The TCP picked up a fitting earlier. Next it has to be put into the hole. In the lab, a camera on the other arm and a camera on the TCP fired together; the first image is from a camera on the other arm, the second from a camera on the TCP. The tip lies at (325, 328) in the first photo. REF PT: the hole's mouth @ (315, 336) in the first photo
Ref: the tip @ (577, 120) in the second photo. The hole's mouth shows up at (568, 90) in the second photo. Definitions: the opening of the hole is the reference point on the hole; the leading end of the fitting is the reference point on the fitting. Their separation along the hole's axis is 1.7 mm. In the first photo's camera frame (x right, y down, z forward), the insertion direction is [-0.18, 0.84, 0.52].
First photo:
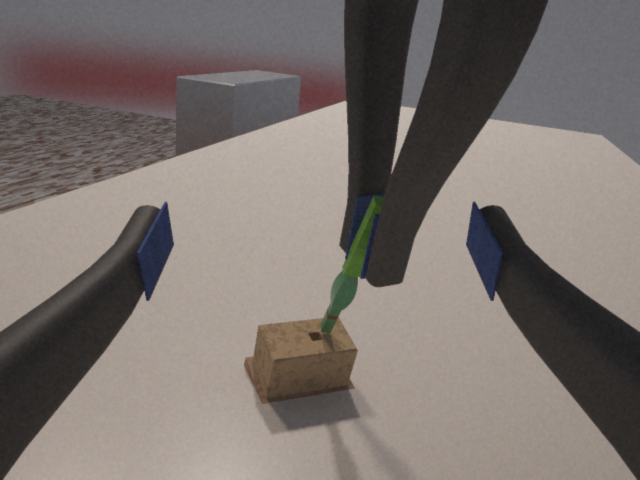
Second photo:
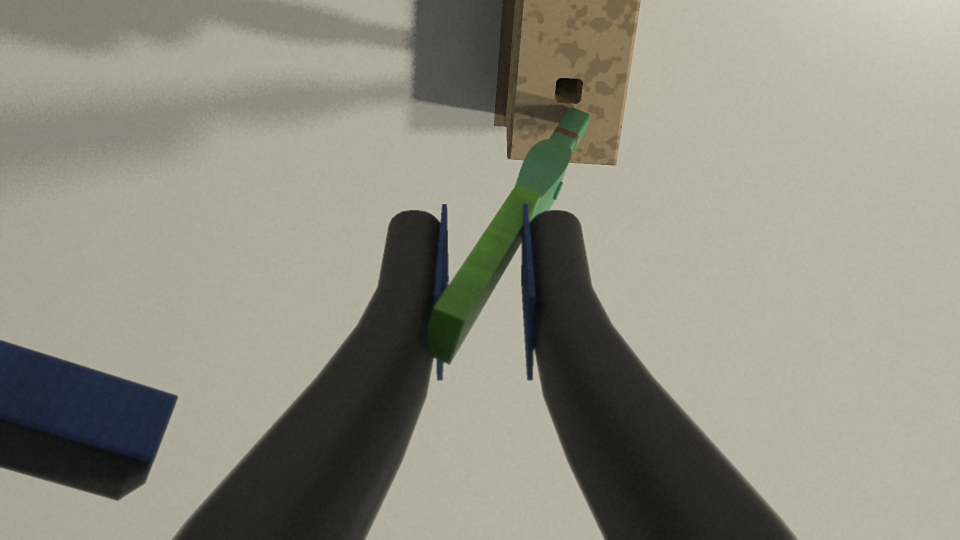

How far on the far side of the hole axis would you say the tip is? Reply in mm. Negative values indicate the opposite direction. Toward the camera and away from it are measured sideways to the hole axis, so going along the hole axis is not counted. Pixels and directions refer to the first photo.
3.9
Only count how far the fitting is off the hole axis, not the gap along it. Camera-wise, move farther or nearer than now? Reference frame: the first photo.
Nearer
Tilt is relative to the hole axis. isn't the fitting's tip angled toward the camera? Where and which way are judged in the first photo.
no
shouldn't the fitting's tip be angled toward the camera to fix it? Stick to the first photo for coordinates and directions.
yes
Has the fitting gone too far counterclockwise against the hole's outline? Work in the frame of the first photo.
No
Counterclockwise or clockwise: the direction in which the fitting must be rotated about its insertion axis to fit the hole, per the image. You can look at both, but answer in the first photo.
counterclockwise
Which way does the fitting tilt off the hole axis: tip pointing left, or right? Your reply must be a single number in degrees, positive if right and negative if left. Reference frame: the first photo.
-6
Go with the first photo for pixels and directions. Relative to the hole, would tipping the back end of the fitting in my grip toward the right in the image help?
No
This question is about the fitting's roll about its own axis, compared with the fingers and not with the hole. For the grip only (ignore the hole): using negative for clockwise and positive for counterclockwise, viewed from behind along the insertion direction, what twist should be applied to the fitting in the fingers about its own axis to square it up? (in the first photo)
16°
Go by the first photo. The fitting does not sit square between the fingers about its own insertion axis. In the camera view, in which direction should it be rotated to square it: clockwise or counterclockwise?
Counterclockwise
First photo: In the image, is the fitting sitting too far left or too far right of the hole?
Right
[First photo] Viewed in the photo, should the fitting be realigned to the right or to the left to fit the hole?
Left
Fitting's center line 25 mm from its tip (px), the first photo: (343, 291)
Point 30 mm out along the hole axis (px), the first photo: (330, 272)
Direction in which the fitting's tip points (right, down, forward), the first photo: [-0.24, 0.64, 0.73]
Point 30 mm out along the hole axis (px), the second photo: (582, 171)
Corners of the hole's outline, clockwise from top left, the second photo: (556, 77), (583, 79), (580, 104), (553, 102)
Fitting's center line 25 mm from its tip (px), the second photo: (541, 177)
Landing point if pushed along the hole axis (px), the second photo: (576, 116)
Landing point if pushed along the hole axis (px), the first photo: (324, 331)
